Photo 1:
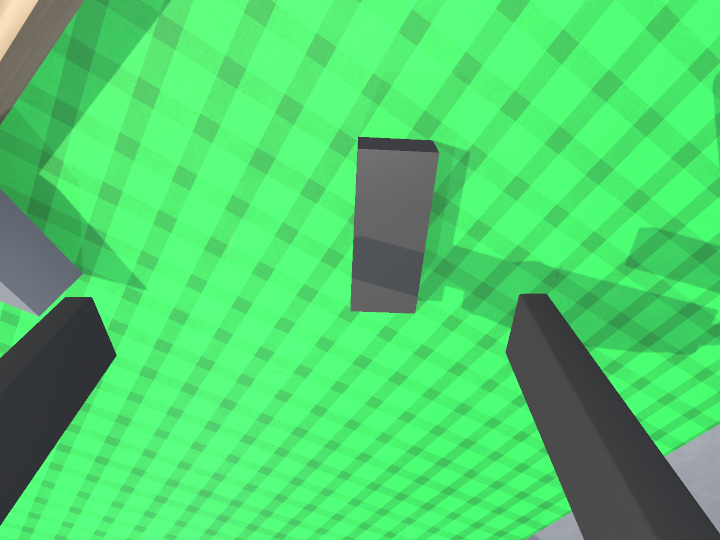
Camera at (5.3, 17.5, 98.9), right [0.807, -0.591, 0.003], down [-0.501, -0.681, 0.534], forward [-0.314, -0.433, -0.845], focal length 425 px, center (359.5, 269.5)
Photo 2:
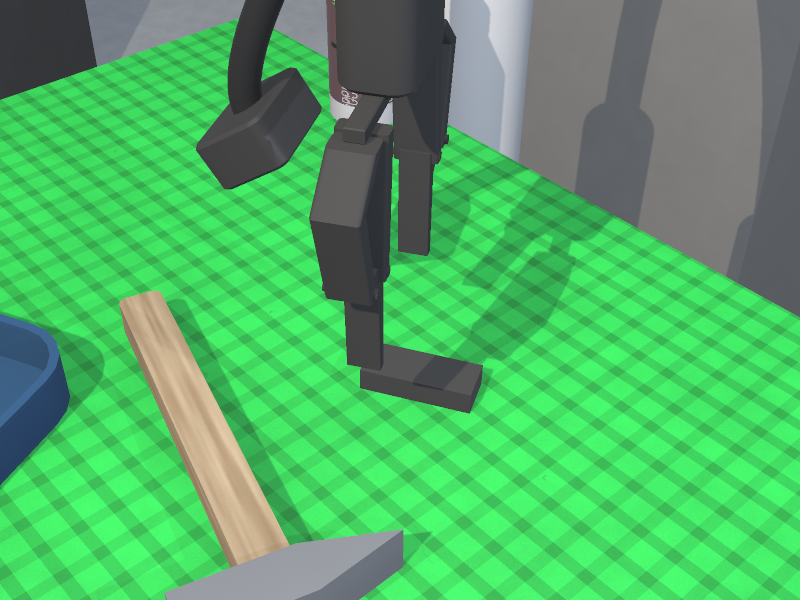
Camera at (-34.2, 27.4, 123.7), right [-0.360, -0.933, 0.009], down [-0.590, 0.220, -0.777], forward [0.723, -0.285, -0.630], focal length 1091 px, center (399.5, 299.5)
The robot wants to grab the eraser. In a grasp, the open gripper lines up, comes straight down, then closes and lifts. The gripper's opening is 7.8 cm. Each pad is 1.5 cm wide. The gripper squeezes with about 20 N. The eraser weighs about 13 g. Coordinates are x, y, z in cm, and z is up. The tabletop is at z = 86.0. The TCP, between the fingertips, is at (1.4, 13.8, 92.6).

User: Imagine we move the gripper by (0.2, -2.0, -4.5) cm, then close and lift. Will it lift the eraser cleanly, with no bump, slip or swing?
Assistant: No.

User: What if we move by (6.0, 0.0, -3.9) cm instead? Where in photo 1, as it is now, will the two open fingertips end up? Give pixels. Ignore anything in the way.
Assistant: (356, 94) and (704, 91)

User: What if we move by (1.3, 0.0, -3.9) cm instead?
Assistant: (211, 207) and (511, 205)

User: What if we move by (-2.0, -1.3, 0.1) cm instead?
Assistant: (95, 410) and (455, 407)

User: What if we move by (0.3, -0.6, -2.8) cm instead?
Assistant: (191, 263) and (500, 261)

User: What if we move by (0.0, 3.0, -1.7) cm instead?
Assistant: (21, 176) and (419, 174)

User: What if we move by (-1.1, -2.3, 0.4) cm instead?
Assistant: (155, 428) and (517, 425)
